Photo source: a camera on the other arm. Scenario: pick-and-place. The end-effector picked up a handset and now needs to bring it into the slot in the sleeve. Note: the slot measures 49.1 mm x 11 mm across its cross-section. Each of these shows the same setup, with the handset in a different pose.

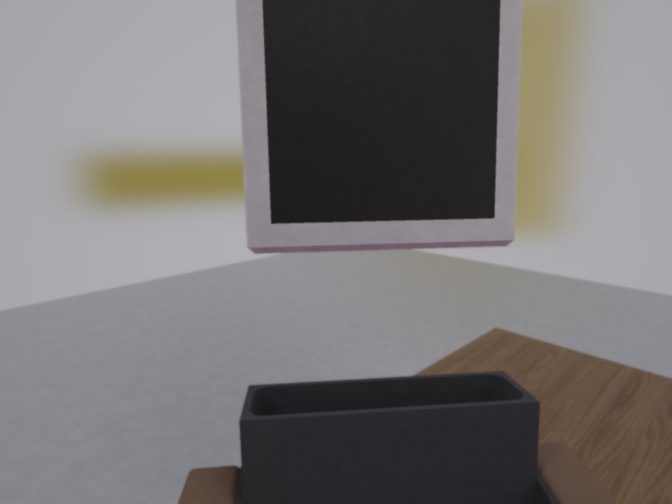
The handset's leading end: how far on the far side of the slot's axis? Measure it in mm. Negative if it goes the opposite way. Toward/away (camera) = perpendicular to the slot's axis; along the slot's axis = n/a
1.0
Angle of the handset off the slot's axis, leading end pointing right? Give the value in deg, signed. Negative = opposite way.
0
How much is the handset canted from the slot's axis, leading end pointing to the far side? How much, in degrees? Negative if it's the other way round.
0
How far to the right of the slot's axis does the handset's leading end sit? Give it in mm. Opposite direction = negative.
-0.8

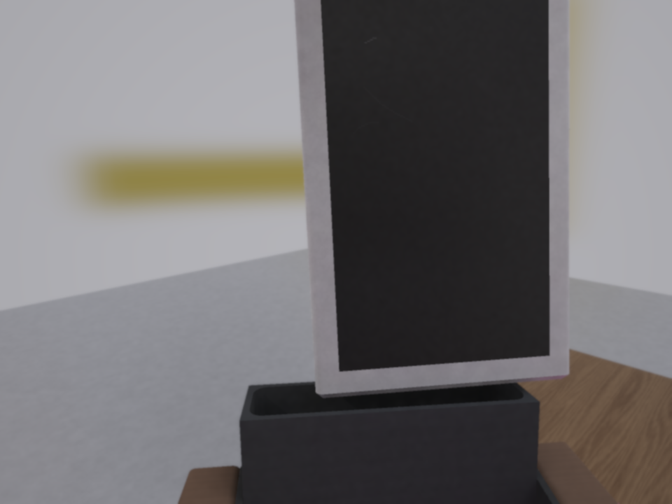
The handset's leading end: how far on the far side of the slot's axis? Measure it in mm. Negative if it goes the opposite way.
3.3
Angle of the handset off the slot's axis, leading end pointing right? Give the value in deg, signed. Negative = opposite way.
2
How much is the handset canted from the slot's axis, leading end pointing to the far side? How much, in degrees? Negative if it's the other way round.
-2
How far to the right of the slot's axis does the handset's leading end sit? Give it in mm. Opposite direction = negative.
9.8

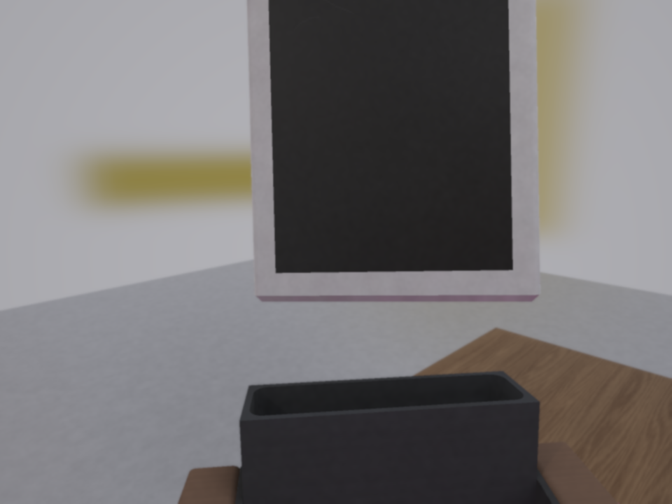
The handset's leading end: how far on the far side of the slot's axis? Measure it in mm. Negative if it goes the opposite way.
-3.1
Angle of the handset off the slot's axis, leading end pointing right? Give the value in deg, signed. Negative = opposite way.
1
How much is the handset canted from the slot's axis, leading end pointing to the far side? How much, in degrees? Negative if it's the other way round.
-6
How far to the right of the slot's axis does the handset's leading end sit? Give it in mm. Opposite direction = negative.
0.8

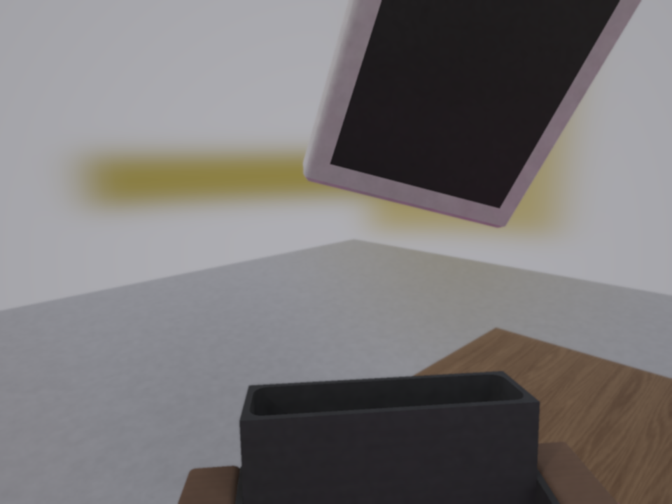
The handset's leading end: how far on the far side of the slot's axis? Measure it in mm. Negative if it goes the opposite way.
19.4
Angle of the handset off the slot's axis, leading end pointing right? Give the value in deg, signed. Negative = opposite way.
-22
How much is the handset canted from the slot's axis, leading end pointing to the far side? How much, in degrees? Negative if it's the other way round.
23
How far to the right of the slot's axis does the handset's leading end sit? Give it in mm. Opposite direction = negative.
3.9

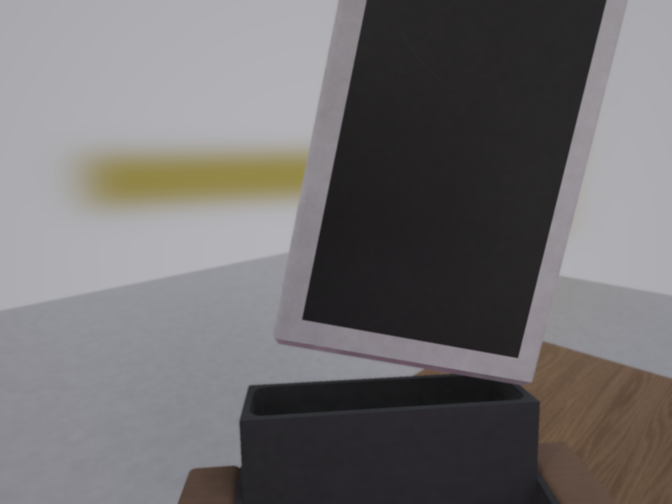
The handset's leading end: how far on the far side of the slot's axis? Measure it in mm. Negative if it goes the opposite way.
-1.1
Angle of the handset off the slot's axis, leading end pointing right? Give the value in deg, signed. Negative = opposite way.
-12
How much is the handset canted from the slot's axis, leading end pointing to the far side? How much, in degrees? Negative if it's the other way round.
-4
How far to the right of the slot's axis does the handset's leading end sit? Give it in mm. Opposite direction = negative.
2.7

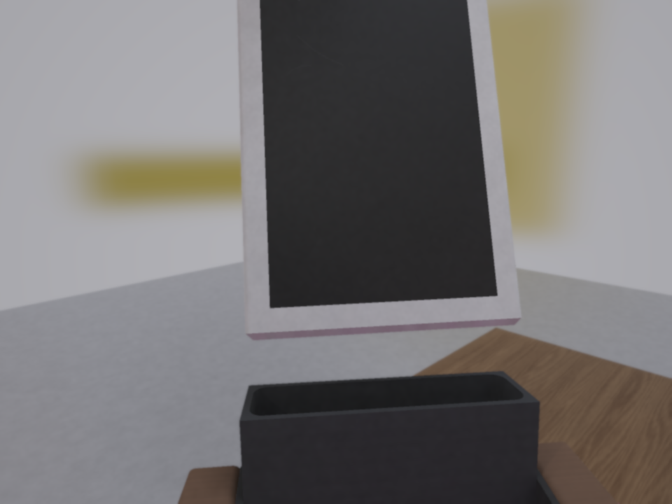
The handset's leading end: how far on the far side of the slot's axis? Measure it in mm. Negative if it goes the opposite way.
-3.3
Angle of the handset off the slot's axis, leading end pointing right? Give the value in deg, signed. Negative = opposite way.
4
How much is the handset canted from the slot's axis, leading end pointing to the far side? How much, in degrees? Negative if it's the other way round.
-14
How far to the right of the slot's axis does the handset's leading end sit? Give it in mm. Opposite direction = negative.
-0.4
